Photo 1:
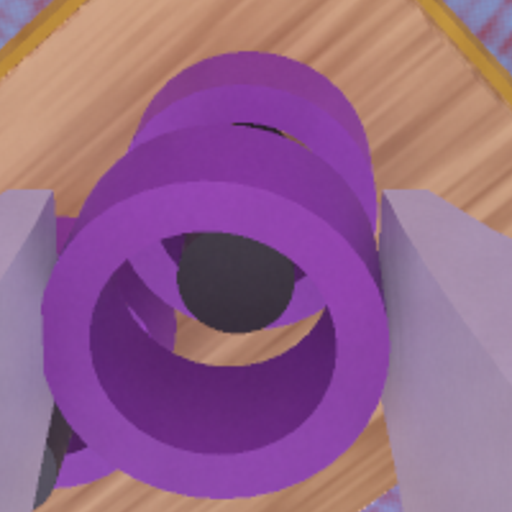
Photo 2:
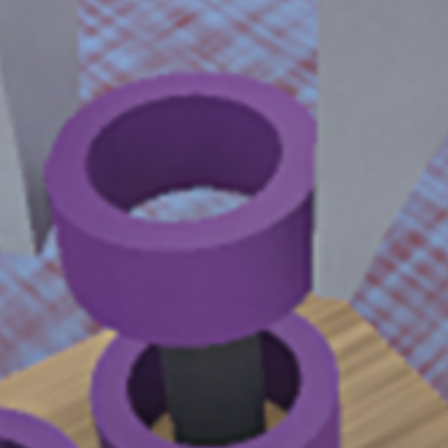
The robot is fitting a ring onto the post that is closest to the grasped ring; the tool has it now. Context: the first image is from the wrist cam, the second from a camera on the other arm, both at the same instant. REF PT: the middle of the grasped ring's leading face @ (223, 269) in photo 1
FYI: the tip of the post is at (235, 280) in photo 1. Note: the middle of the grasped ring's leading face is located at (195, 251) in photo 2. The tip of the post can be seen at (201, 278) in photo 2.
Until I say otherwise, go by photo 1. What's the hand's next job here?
It's lined up and straight, so guide it straight on.
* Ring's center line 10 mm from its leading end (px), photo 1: (214, 327)
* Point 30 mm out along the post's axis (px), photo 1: (206, 499)
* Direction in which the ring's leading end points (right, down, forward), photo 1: [0.08, -0.24, 0.97]
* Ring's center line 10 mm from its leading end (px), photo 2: (186, 176)
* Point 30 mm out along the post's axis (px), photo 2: (173, 34)
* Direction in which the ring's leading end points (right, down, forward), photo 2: [0.05, 0.76, 0.65]
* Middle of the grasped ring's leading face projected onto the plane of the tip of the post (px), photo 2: (196, 264)
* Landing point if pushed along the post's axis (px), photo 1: (225, 259)
